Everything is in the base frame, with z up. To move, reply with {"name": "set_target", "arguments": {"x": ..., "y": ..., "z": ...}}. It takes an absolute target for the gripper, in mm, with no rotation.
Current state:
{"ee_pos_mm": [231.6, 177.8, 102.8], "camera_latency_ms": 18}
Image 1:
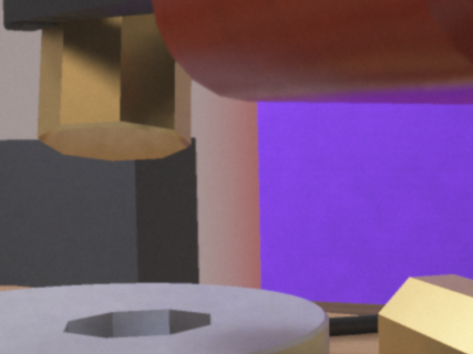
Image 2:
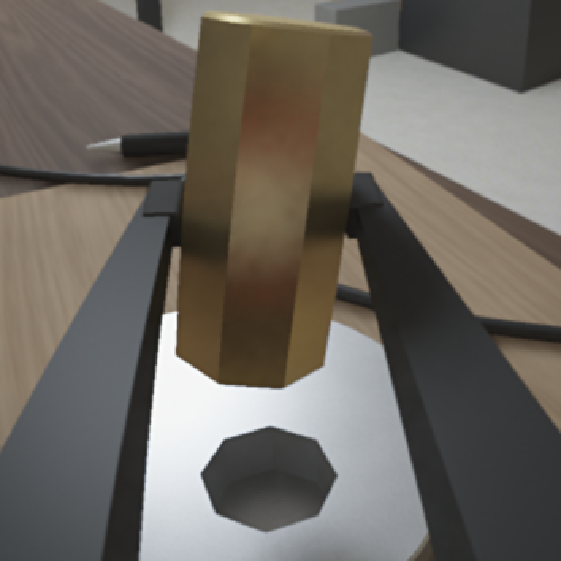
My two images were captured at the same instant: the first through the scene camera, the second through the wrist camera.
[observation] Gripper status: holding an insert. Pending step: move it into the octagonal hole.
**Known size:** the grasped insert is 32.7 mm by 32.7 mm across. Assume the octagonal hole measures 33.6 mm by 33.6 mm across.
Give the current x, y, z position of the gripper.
[231.6, 177.8, 102.8]
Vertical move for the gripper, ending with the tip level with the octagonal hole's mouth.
{"name": "set_target", "arguments": {"x": 231.6, "y": 177.8, "z": 60.9}}
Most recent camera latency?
18 ms
